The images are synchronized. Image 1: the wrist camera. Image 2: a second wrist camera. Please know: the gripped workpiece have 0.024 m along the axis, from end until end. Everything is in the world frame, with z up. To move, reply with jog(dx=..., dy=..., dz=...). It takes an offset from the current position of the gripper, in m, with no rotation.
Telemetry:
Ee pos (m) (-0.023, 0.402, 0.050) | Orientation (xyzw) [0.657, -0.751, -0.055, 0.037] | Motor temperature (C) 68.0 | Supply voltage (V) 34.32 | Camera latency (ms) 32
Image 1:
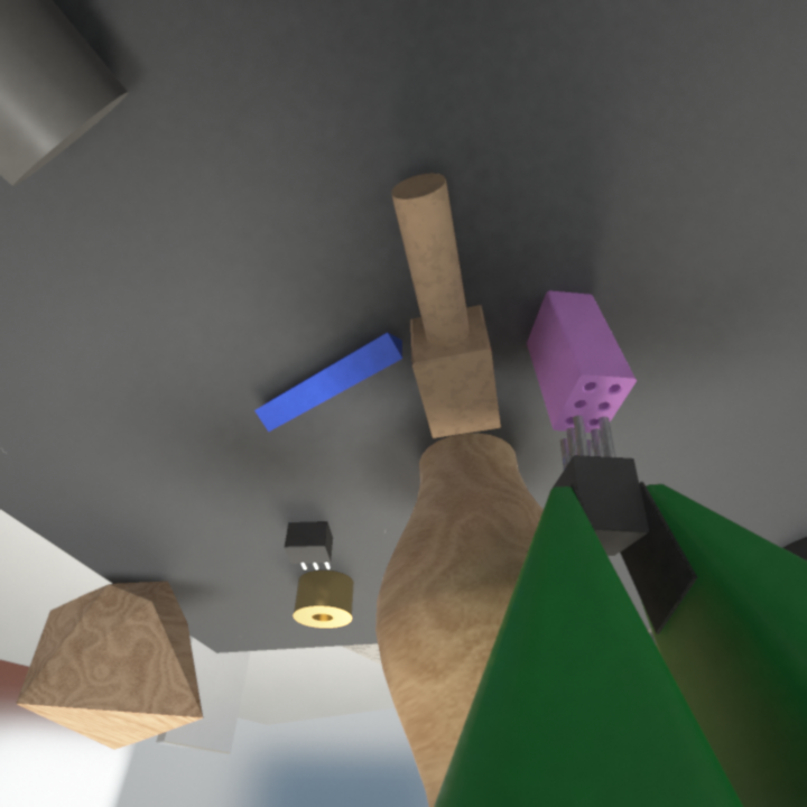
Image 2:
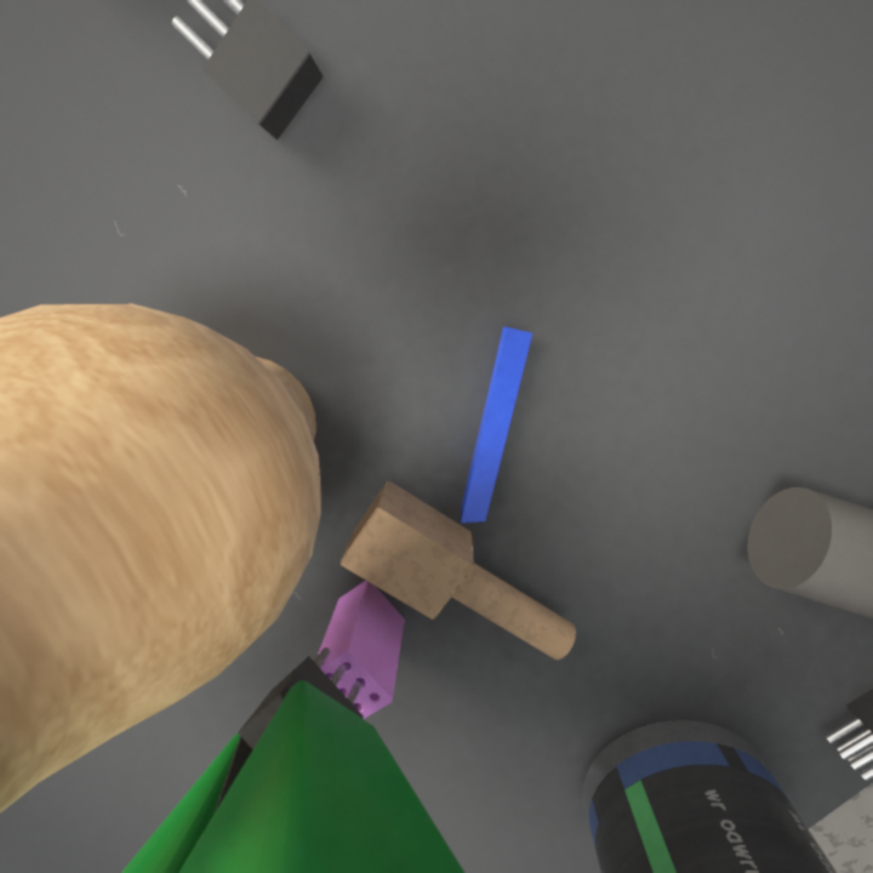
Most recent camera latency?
32 ms
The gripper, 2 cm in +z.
jog(dx=0.000, dy=0.000, dz=0.020)
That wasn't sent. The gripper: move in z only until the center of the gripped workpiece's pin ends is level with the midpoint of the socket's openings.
jog(dx=0.000, dy=0.000, dz=-0.002)
